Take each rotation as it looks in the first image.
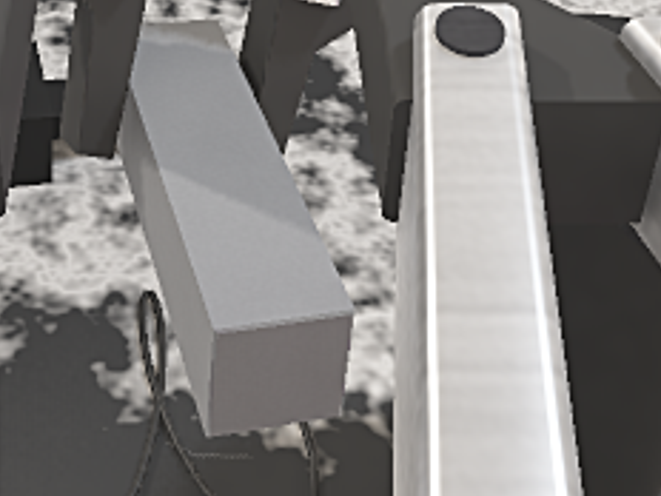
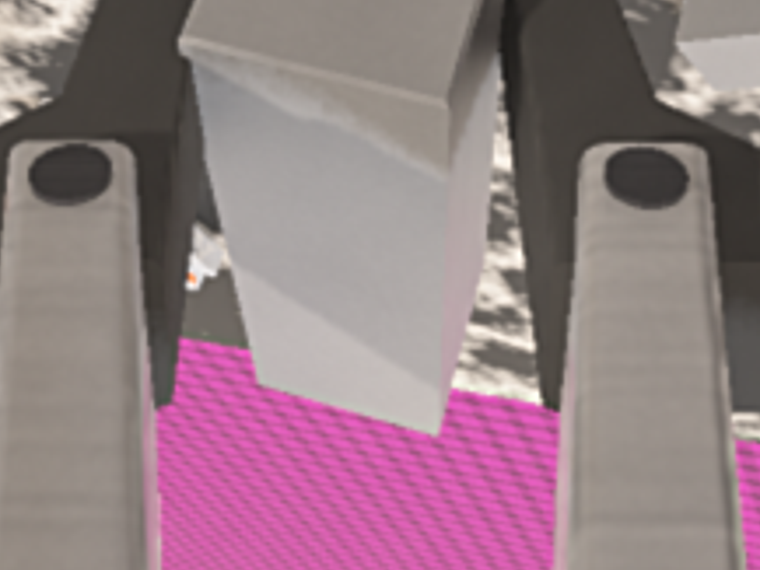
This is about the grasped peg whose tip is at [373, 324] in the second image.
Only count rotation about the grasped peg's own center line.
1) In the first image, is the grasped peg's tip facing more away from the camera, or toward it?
Toward
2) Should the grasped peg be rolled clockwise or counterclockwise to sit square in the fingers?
Clockwise
